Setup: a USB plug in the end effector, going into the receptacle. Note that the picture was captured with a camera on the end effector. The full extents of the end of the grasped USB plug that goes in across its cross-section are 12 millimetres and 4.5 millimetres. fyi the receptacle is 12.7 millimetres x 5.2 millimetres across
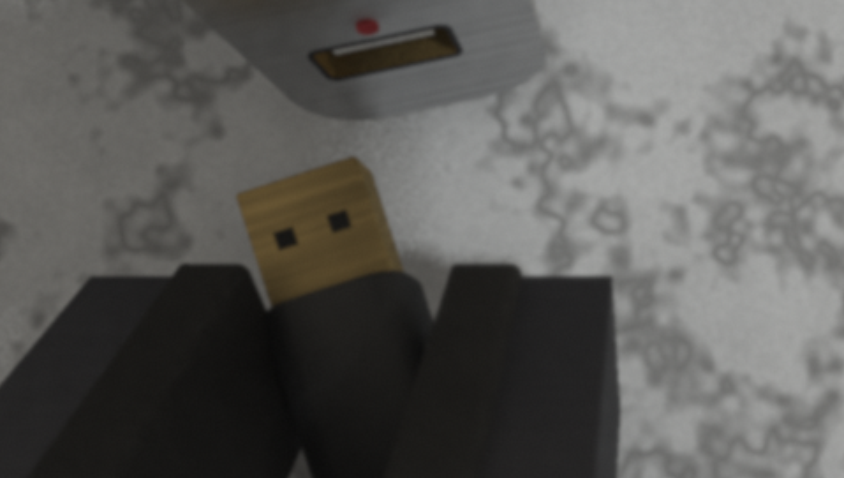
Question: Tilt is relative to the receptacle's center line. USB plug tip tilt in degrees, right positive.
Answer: -6

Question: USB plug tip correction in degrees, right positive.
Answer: 6

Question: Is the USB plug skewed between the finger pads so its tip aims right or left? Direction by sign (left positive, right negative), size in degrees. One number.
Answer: 18

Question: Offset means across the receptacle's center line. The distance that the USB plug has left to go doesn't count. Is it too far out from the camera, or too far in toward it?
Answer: Too far out from the camera, 4.8 mm.

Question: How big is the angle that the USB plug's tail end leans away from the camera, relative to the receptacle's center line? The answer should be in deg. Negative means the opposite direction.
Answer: -2
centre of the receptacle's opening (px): (387, 53)
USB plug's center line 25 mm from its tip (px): (383, 423)
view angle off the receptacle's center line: 62°
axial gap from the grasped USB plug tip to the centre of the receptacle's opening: 9.8 mm
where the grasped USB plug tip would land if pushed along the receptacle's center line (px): (284, 85)
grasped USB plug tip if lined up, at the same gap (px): (408, 151)
